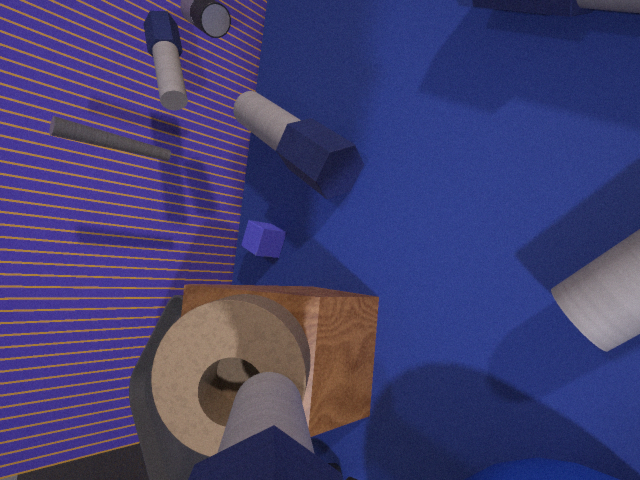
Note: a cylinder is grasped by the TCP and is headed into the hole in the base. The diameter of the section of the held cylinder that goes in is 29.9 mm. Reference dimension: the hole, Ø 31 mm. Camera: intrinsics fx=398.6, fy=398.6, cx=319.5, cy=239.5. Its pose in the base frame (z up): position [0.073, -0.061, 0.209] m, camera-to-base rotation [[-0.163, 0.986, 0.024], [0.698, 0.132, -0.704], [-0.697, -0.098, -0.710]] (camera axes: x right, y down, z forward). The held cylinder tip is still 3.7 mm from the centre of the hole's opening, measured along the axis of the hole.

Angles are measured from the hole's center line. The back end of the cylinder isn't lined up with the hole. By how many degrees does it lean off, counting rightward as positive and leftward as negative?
+9°
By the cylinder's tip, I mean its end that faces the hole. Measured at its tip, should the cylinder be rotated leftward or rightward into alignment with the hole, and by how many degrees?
Rightward, 9°
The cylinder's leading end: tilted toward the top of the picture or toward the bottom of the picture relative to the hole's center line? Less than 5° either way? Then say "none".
none
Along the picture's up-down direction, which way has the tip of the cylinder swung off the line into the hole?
Downward
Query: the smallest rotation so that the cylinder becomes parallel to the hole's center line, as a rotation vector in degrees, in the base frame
[8, 3, -2]
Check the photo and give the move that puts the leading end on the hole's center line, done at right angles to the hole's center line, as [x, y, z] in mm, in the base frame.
[-2.0, -13.3, 11.8]
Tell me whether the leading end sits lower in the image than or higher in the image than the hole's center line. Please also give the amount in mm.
5.0 mm lower
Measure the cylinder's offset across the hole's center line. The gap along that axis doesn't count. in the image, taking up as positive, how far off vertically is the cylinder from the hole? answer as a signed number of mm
-5.0 mm
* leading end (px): [267, 406]
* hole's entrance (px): [231, 392]
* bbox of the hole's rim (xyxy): [197, 357, 265, 427]
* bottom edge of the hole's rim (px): [231, 427]
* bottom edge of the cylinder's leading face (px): [267, 442]
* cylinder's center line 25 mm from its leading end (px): [267, 427]
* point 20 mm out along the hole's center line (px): [218, 408]
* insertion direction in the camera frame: [0.04, 0.05, 1.00]
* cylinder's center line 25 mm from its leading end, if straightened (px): [256, 430]
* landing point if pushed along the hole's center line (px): [269, 403]
